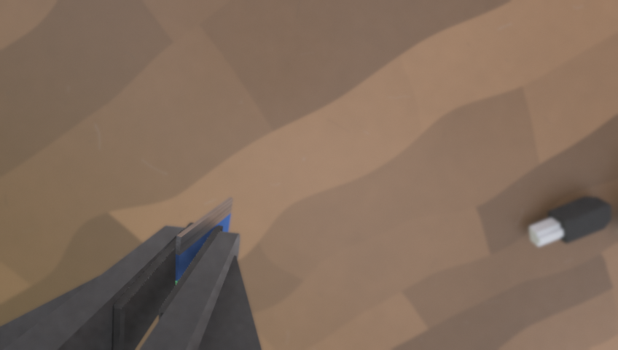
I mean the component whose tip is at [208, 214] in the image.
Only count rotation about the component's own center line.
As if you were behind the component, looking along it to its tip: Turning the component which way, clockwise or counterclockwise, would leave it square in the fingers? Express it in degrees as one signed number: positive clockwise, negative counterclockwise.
17

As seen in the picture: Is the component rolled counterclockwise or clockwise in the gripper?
Clockwise
